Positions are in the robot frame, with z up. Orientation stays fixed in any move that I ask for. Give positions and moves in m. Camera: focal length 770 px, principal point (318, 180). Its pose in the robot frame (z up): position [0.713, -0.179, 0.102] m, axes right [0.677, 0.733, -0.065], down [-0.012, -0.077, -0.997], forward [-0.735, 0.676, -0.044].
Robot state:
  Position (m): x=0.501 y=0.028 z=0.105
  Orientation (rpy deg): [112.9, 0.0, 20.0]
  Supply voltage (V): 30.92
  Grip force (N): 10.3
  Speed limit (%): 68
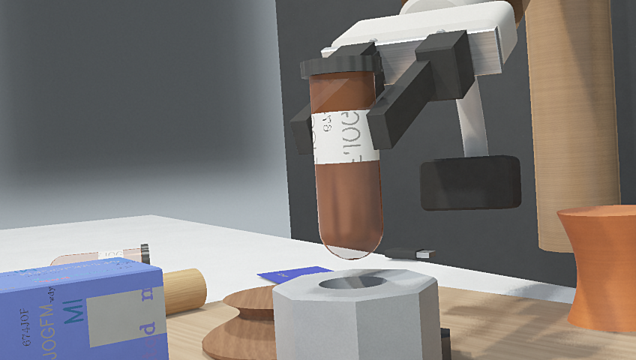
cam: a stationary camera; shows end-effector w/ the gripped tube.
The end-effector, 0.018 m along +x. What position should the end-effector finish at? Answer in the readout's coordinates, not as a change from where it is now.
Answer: x=0.519 y=0.028 z=0.105
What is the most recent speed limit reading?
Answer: 68%
